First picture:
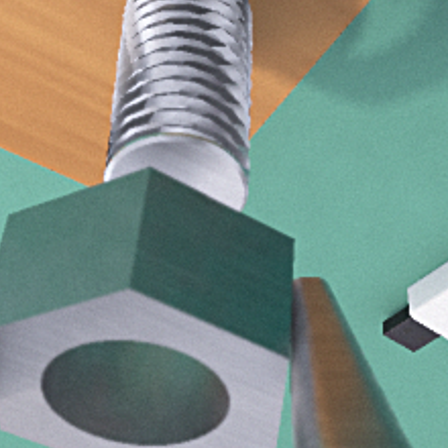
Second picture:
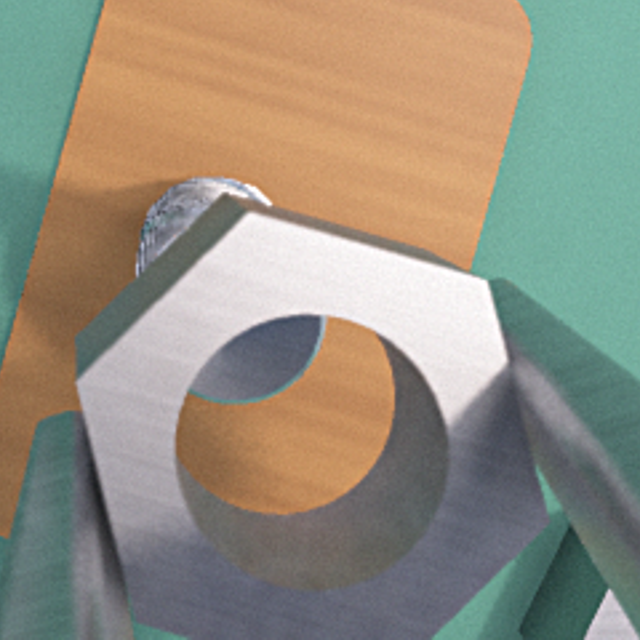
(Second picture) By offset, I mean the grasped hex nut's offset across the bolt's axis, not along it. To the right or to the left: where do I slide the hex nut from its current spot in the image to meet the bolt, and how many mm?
To the left, 3.1 mm
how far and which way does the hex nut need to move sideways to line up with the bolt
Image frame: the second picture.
3.1 mm left
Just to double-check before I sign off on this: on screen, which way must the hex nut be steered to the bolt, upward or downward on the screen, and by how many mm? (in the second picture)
Upward, 4.2 mm
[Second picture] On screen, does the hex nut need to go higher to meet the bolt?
Yes
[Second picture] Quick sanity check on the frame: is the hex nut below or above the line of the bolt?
Below
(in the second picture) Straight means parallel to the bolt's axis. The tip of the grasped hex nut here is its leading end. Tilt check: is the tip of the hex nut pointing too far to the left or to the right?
left
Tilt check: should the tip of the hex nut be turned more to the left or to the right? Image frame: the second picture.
right
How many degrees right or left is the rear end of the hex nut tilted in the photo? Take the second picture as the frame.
3° right.
